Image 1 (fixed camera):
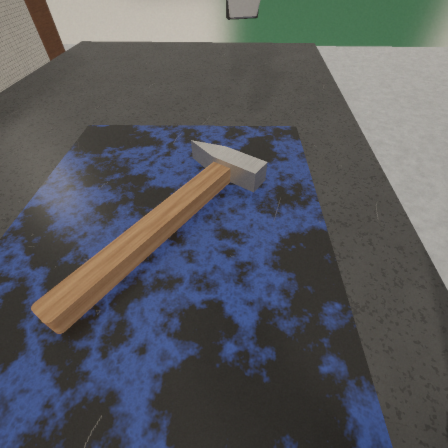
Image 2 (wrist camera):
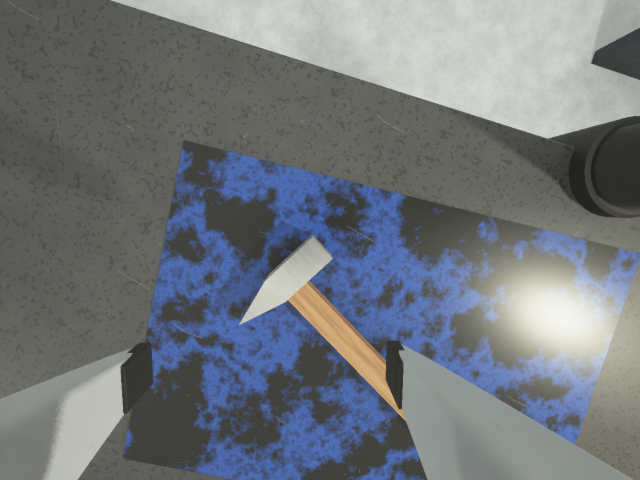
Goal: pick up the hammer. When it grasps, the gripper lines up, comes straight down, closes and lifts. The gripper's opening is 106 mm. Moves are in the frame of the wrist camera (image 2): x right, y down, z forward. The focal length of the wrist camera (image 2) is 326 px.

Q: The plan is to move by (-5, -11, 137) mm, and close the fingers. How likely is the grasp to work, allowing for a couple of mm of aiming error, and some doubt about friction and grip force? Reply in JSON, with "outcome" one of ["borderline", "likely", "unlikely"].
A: {"outcome": "borderline"}

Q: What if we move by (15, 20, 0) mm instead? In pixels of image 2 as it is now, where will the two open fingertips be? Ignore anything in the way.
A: (186, 406) and (419, 403)

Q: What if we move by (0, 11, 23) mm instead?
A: (175, 368) and (377, 366)

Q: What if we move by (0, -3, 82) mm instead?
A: (212, 314) and (362, 314)

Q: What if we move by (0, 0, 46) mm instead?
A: (192, 333) and (370, 332)

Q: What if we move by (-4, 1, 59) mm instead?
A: (194, 329) and (360, 328)

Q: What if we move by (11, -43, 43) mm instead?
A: (210, 261) and (390, 261)

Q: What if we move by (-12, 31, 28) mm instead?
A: (157, 401) and (354, 399)
